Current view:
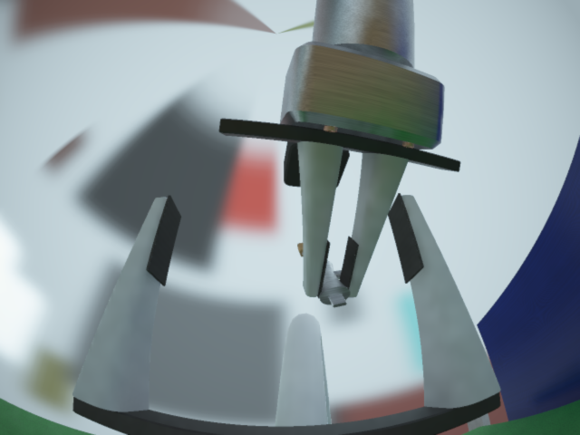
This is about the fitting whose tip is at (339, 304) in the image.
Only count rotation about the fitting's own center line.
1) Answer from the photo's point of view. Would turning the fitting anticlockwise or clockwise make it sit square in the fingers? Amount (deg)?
14° clockwise
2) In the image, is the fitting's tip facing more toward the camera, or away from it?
toward
